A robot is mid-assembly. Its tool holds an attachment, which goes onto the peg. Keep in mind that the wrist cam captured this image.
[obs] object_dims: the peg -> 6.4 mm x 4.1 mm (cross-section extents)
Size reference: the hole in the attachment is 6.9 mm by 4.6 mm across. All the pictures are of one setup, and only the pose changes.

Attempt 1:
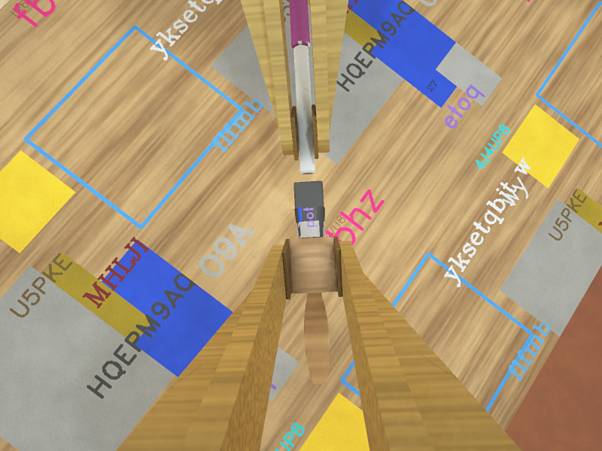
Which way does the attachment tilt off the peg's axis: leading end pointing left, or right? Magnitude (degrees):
0°
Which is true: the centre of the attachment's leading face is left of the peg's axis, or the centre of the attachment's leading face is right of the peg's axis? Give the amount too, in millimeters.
0.0 mm
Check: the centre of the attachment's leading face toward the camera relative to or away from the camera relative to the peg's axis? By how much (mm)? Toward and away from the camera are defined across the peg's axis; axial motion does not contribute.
0.0 mm
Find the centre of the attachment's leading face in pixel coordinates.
[308, 184]

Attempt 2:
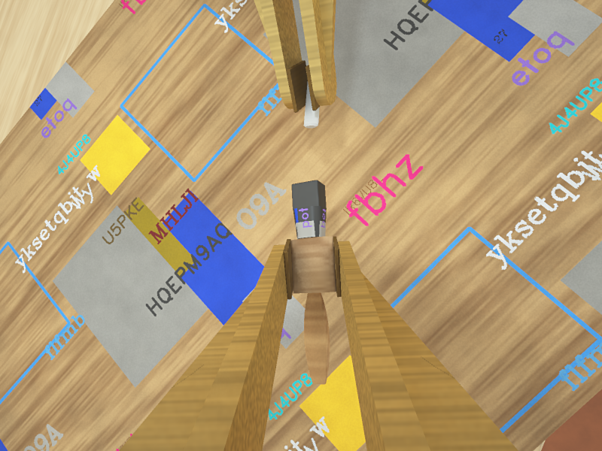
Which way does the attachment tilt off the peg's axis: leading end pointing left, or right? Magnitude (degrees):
left, 8°
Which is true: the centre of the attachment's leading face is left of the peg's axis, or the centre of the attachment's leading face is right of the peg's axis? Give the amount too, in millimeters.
right, 1.0 mm
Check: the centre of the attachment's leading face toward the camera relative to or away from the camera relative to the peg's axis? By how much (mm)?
toward, 1.1 mm
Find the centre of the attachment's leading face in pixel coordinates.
[308, 184]

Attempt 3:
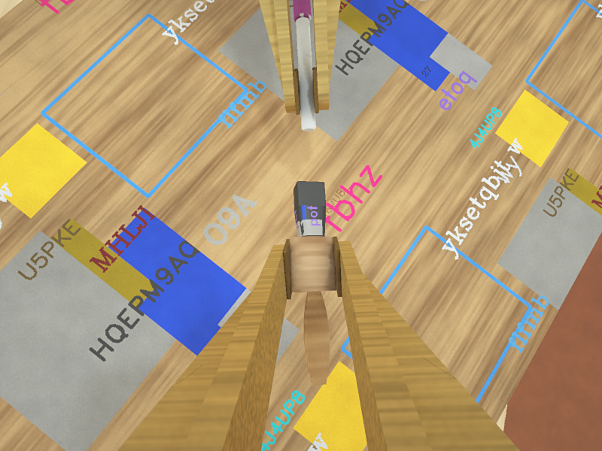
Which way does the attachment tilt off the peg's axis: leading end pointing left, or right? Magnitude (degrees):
0°
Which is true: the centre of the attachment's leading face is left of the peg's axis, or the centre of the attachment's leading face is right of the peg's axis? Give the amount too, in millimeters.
left, 1.4 mm
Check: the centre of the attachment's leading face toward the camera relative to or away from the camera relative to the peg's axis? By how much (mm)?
toward, 1.1 mm
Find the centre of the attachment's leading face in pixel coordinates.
[308, 185]

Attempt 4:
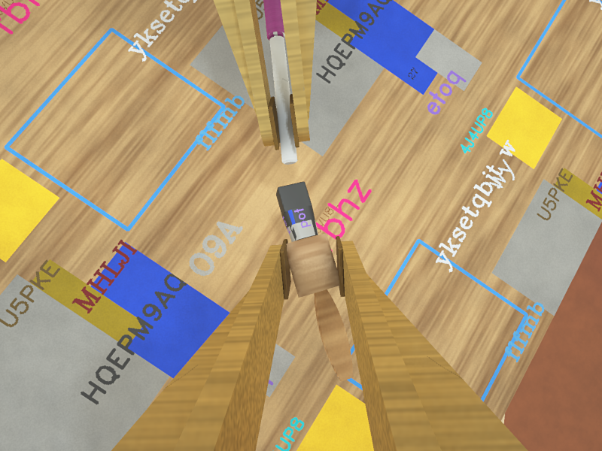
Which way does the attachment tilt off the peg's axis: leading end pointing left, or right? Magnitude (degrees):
left, 10°
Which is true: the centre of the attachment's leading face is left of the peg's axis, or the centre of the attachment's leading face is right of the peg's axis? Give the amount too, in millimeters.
left, 1.1 mm
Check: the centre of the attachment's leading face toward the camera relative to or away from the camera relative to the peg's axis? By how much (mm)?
away, 2.1 mm
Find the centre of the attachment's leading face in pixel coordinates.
[289, 187]

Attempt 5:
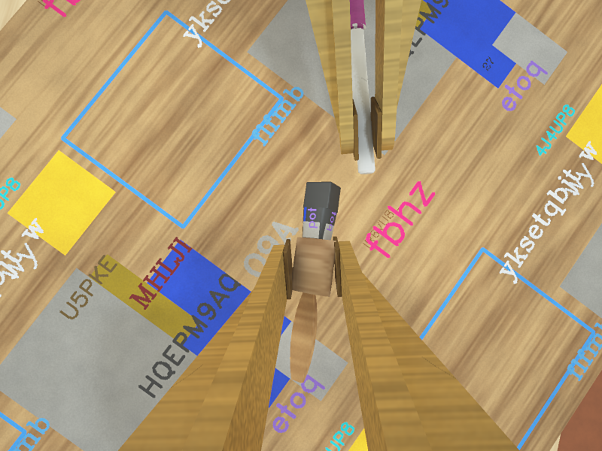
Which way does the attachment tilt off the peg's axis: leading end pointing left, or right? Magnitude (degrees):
right, 11°
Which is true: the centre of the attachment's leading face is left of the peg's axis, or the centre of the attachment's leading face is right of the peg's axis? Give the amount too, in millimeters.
left, 17.0 mm
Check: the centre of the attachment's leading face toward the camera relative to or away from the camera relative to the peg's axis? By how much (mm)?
away, 6.2 mm
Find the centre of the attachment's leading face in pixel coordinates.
[323, 184]

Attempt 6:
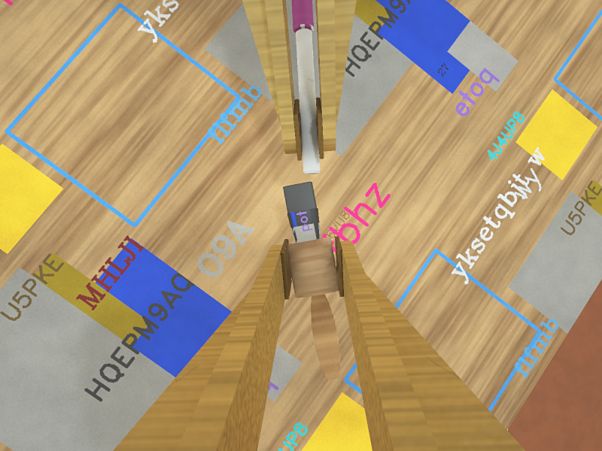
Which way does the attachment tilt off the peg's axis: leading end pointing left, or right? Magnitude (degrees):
left, 7°
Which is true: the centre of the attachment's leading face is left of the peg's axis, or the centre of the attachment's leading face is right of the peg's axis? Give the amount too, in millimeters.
left, 5.7 mm
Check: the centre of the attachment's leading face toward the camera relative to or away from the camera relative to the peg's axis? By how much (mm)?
away, 6.1 mm
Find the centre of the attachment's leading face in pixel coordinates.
[298, 185]
